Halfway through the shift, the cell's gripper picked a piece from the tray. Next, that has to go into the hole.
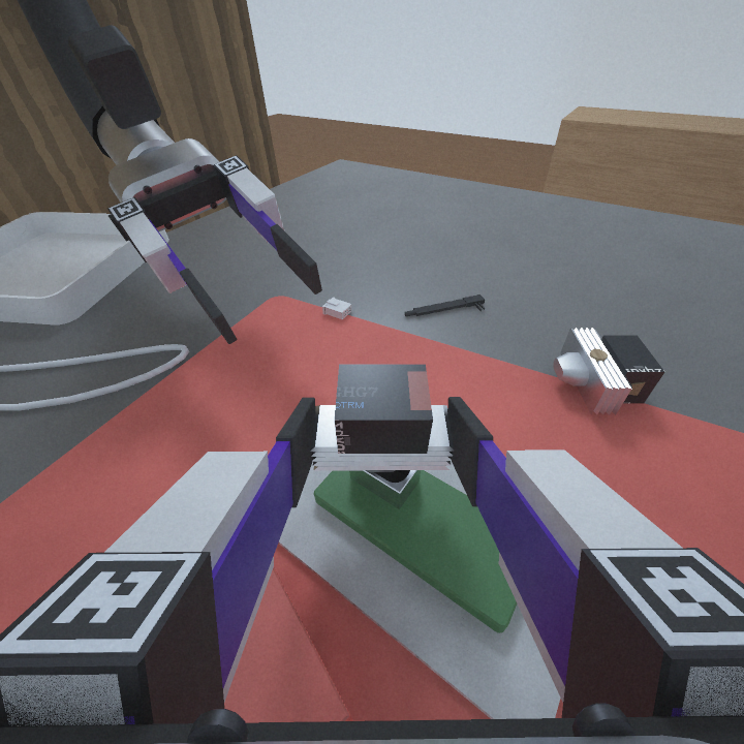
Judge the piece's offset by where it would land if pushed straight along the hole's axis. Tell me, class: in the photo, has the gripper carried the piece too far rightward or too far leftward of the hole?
It has carried it too far leftward.
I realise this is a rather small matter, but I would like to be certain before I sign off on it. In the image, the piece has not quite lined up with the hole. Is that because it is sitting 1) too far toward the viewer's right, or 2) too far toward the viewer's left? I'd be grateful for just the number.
2
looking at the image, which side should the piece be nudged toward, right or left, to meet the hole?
right
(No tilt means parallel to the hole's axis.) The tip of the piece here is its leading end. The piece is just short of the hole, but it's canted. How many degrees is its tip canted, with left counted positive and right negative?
+1.7°
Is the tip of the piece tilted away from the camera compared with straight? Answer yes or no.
yes
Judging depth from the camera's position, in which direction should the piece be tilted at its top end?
Away from the camera's position
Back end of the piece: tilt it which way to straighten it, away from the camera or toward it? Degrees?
Away from the camera, 2.2°
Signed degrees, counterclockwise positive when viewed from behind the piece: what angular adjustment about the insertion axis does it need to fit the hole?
-36.0
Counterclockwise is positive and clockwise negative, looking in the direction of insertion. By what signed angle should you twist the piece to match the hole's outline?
-36.0°
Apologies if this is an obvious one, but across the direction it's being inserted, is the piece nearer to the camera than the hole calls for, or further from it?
nearer
